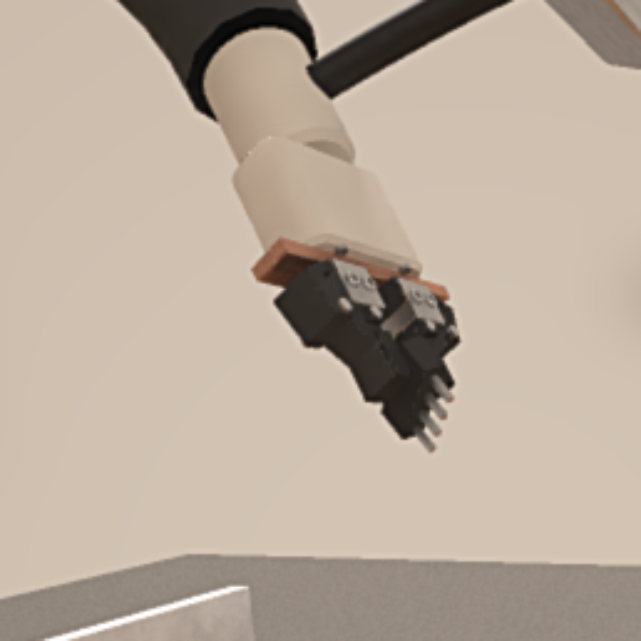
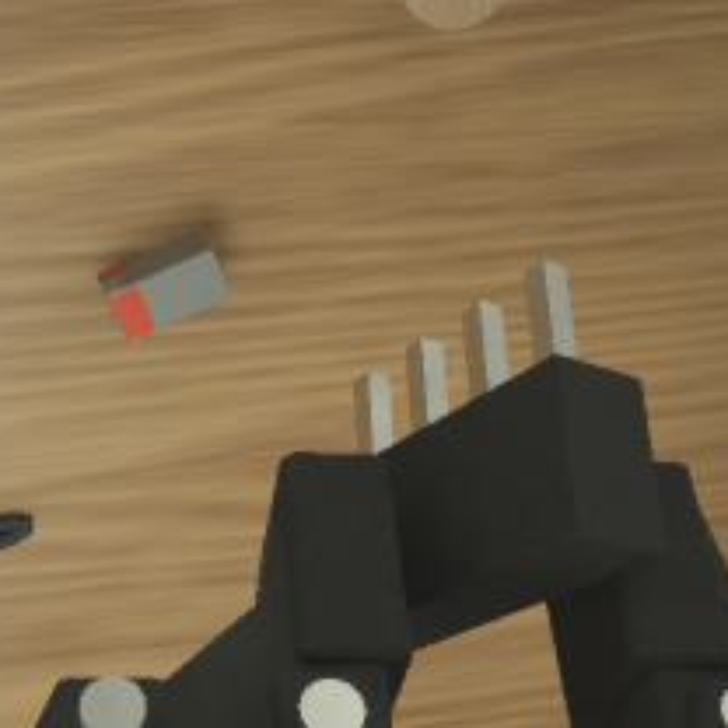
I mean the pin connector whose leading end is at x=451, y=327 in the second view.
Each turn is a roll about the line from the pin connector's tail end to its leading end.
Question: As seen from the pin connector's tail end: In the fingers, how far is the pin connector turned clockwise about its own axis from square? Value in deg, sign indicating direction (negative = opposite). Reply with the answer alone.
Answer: 26
